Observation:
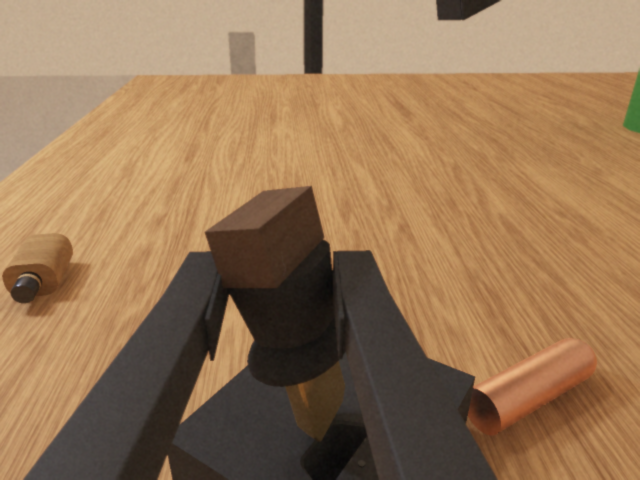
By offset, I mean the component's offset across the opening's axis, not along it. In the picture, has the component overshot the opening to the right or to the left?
It has overshot to the left.
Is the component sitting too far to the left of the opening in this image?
Yes
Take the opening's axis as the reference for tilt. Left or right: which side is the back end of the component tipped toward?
Left
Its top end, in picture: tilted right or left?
left
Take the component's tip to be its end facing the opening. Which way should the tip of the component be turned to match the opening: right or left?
Left
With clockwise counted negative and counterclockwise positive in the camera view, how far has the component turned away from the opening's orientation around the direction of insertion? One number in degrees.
+9°
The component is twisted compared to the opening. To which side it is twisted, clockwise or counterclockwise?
Counterclockwise
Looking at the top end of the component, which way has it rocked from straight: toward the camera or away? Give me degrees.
Away from the camera, 6°
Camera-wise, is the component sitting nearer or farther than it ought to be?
farther
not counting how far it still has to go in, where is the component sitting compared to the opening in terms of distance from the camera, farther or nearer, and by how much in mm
farther, 7.4 mm
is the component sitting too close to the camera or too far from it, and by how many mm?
too far from the camera, 7.4 mm
